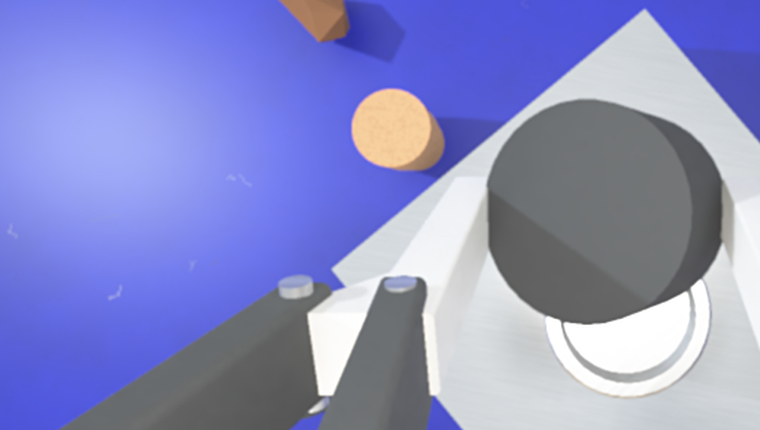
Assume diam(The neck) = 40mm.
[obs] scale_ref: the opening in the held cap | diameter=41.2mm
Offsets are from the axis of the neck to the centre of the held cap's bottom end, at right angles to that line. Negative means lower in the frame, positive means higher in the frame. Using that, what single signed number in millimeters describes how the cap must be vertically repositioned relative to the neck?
-23.9 mm

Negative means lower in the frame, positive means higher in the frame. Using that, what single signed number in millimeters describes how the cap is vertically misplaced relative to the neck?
+23.9 mm

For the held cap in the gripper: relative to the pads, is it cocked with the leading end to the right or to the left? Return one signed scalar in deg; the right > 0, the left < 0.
+22

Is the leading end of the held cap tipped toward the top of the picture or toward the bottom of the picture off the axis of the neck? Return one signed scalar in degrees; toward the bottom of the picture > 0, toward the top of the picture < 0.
-4

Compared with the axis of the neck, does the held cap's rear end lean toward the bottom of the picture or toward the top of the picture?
Down

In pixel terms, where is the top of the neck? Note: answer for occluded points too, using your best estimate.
[627, 314]

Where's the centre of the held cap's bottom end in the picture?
[632, 211]

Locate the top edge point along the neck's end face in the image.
[627, 233]

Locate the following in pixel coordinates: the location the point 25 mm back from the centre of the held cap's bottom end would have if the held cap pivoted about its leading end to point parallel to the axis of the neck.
[636, 203]

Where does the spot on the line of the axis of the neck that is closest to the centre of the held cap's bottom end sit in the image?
[628, 316]
